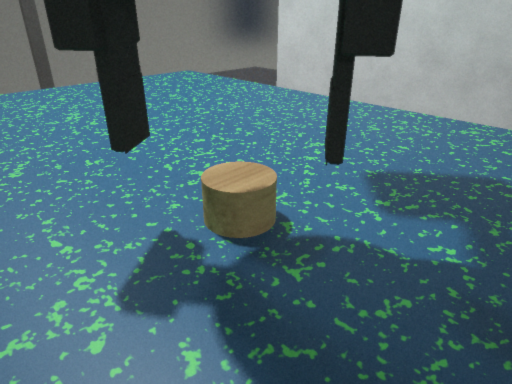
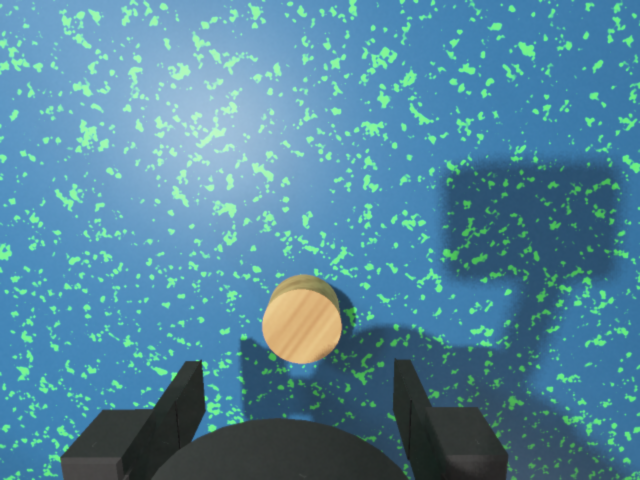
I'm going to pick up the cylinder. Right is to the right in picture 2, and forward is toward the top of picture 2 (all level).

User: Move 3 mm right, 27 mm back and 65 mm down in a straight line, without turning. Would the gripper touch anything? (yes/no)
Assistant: yes
